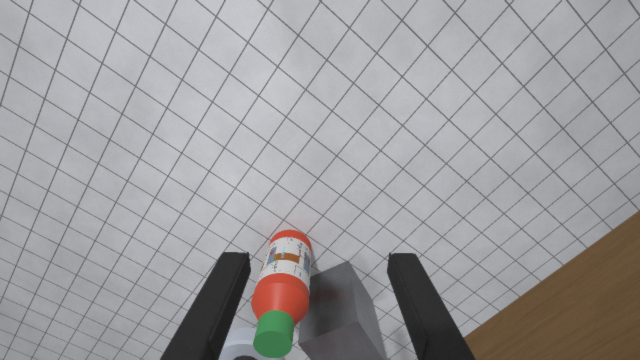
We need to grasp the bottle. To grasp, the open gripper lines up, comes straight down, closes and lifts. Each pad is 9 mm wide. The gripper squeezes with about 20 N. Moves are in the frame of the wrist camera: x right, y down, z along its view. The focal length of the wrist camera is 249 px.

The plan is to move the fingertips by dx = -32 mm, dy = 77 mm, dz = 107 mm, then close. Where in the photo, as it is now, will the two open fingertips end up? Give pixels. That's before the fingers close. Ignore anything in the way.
[247, 314] and [311, 314]

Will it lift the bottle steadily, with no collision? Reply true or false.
true

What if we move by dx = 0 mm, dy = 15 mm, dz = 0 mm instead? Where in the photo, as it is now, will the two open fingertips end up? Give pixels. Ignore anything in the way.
[250, 301] and [387, 302]

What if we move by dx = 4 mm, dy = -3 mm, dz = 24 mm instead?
[272, 239] and [382, 239]

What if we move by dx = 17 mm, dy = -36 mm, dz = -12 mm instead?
[292, 163] and [450, 164]

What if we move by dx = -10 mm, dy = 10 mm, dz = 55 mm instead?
[258, 248] and [345, 249]
